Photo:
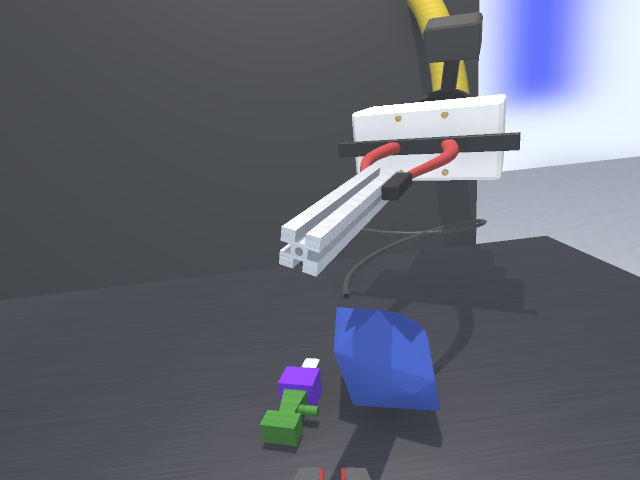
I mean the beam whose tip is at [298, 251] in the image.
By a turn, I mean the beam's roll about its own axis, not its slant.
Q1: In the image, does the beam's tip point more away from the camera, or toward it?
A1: toward

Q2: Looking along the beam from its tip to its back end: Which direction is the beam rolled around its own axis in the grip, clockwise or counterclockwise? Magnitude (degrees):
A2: 14 deg clockwise
